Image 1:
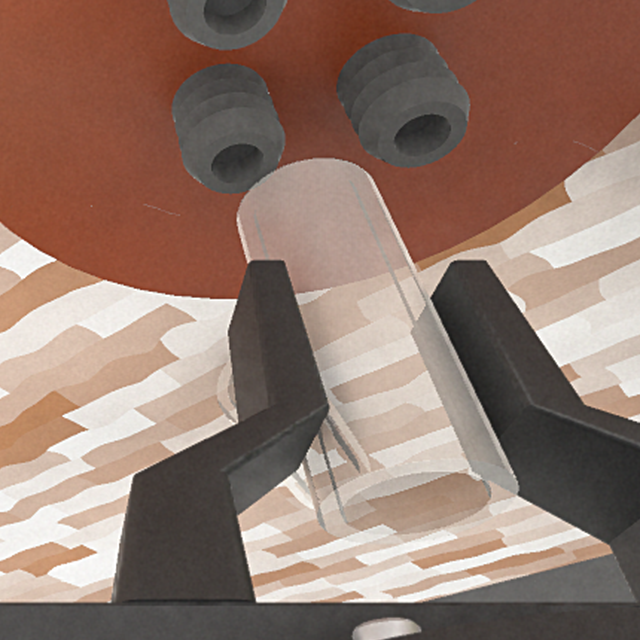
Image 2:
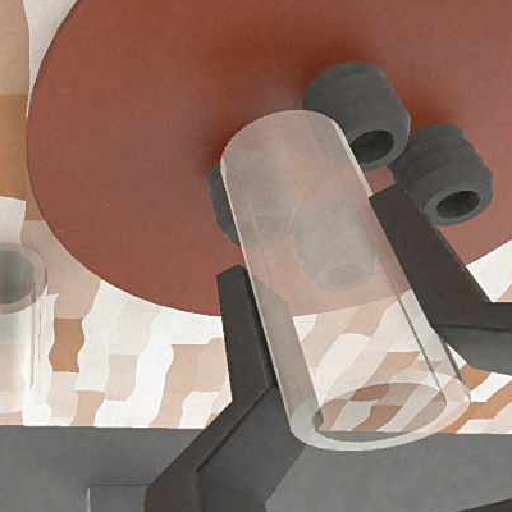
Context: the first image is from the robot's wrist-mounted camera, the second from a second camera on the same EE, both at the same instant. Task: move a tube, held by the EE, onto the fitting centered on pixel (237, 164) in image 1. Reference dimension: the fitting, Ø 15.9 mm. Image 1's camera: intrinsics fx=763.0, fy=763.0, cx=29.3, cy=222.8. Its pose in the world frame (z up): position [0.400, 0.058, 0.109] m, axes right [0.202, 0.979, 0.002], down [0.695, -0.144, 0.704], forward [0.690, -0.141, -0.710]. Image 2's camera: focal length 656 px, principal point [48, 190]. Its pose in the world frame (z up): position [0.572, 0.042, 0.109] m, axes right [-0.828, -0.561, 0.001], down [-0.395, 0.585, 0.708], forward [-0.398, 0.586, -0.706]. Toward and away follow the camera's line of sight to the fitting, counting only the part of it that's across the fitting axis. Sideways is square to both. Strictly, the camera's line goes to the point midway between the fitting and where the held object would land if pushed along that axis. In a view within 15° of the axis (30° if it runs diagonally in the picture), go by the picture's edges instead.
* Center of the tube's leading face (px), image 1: [305, 209]
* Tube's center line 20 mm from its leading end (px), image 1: [341, 306]
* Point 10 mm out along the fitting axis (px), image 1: [251, 209]
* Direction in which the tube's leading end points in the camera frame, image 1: [0.00, -0.71, 0.71]
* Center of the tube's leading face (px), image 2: [281, 156]
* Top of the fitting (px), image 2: [371, 147]
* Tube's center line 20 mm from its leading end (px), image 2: [312, 240]
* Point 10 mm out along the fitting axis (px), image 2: [391, 186]
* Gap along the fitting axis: 0.2 mm
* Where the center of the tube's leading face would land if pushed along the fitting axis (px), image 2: [280, 156]
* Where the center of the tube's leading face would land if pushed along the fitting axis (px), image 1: [305, 208]
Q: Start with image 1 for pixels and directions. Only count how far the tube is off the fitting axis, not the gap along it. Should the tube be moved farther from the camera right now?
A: No
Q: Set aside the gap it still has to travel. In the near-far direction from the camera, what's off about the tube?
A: It's too far from the camera.
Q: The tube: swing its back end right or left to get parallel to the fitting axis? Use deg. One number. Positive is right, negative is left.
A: 0
